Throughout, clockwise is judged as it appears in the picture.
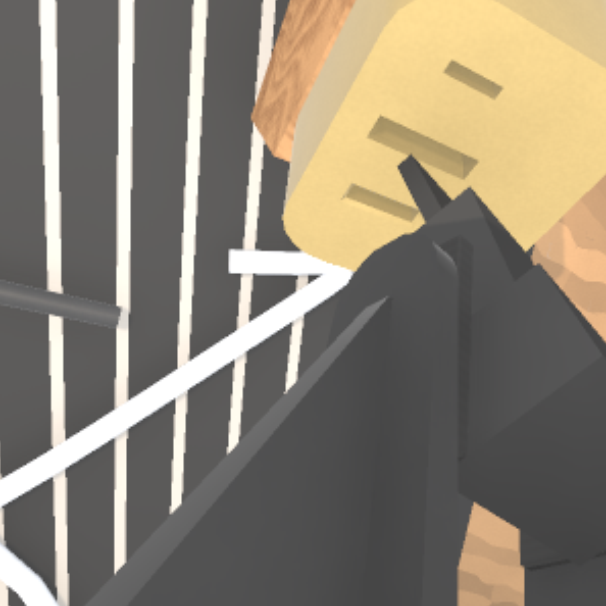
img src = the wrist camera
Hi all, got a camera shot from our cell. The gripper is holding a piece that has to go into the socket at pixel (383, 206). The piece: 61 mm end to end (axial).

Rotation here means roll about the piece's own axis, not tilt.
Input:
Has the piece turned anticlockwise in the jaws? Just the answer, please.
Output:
No
